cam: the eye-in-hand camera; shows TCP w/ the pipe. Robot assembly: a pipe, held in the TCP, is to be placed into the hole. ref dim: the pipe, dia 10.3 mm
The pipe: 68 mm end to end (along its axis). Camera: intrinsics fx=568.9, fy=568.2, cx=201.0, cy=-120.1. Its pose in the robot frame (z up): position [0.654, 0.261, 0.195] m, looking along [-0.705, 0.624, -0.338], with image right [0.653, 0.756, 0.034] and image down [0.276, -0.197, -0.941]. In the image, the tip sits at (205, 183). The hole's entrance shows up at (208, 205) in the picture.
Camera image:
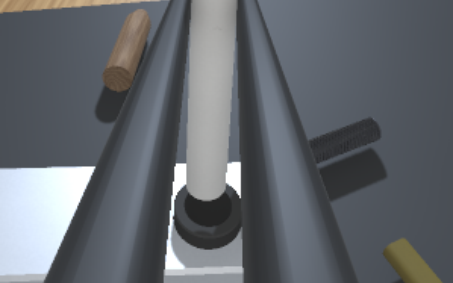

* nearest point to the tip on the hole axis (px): (209, 182)
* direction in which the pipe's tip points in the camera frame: [-0.03, 0.94, 0.34]
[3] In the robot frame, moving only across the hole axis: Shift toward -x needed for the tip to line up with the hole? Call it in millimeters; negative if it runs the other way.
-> -0.5
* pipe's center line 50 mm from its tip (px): (213, 13)
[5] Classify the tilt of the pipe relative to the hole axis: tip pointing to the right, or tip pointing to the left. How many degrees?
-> right, 0.1 degrees
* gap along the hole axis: 7.5 mm
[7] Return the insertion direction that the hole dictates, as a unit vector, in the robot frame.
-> [0.00, 0.00, -1.00]
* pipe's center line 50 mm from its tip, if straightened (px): (214, 13)
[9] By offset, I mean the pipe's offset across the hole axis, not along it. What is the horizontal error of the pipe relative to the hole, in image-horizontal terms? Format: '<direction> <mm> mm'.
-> left 0.9 mm
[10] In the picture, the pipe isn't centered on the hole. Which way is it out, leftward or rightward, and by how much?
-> Leftward, 0.9 mm
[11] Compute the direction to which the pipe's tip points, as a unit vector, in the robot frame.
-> [0.00, 0.00, -1.00]
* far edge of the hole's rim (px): (209, 185)
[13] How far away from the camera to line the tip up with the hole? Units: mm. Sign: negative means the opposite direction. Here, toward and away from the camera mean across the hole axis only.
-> +0.1
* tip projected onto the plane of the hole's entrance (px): (204, 205)
